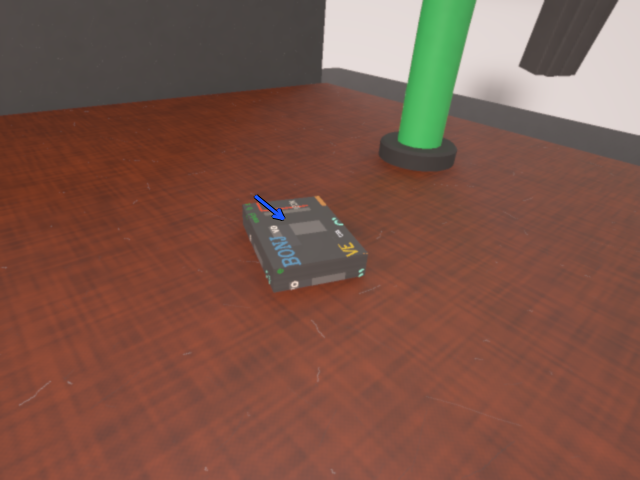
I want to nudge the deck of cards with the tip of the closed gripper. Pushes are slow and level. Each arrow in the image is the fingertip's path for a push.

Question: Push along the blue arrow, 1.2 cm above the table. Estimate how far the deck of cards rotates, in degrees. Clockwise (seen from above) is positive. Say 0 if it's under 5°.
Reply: 0
